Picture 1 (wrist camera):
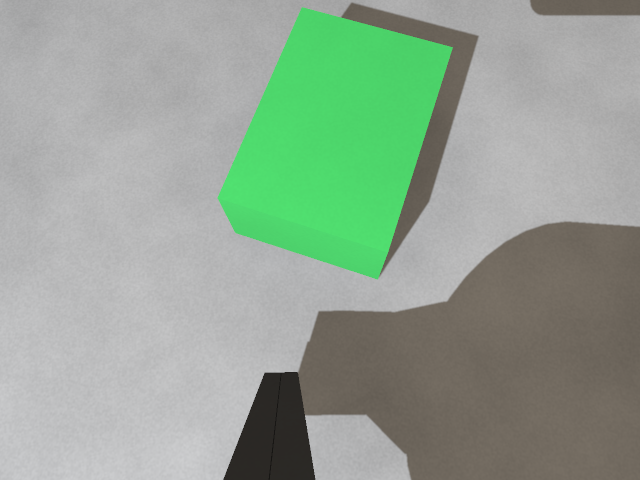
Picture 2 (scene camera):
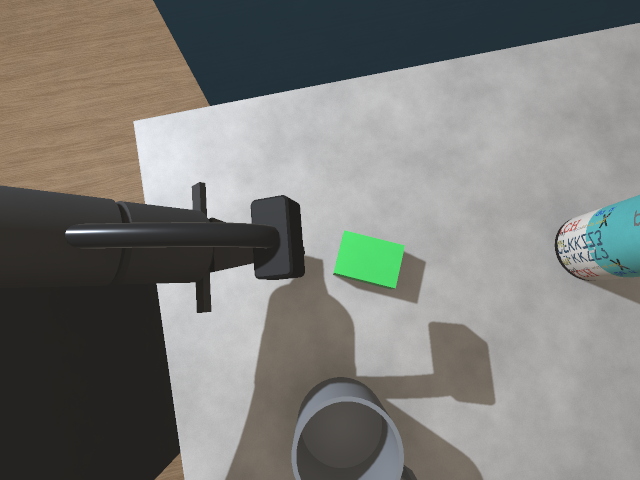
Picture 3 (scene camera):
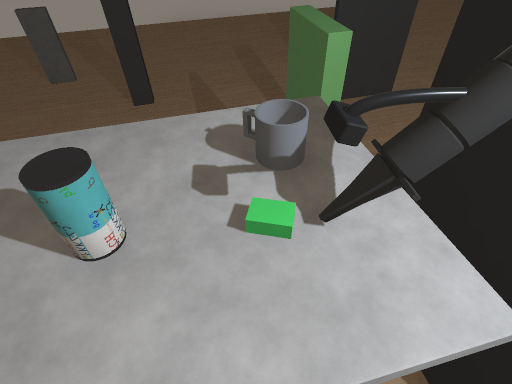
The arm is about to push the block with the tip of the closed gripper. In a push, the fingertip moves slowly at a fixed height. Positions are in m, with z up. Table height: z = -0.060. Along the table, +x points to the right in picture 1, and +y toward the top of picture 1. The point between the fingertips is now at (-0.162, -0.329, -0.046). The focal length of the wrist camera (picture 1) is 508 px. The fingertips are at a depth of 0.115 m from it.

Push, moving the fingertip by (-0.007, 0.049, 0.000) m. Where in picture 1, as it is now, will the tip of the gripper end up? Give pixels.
(262, 191)

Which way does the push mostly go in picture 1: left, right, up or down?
up

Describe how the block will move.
It slides, and turns clockwise by about 15° (seen from above).

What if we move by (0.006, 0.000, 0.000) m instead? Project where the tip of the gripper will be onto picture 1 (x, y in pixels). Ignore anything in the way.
(309, 389)

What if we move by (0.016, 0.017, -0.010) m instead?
(351, 323)
